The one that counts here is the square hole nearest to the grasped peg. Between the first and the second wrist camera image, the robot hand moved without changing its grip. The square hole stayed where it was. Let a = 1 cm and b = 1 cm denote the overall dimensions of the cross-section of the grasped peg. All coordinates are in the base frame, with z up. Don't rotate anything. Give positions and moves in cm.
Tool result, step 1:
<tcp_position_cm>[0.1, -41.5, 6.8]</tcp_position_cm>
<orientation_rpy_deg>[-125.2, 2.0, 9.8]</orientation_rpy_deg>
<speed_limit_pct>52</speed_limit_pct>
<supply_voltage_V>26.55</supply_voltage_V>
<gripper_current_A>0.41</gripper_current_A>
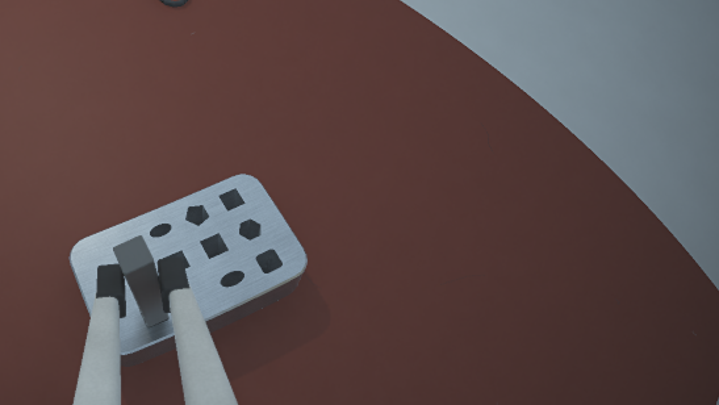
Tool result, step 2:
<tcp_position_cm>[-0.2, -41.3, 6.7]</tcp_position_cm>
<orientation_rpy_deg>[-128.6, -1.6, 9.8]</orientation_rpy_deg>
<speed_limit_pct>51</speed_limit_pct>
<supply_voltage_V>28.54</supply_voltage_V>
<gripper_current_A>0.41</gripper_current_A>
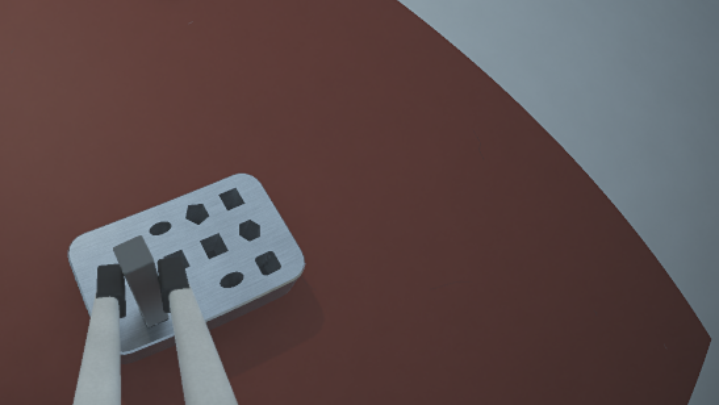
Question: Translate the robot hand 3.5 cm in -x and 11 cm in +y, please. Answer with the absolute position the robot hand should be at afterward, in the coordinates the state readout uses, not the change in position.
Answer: [-3.7, -30.3, 6.7]
